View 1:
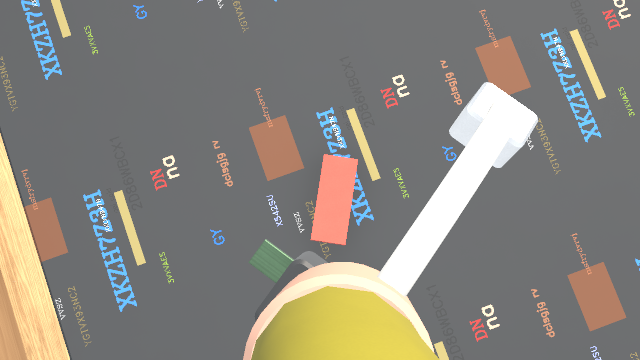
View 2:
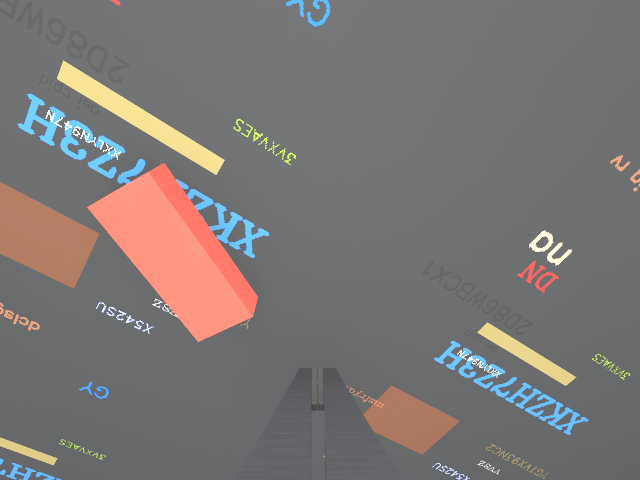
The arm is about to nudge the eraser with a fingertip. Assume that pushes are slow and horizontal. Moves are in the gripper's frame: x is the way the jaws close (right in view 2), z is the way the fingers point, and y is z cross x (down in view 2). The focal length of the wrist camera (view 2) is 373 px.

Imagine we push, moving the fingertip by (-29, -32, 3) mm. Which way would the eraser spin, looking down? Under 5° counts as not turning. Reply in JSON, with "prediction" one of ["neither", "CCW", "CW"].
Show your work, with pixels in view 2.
The push goes from (317, 371) to (231, 300).
In view 2, it goes mostly left.
The center of mass is at (182, 257).
The push's line passes through the center of mass.
Pushing left, through the center of mass, slides it with almost no turn.
Answer: {"prediction": "neither"}
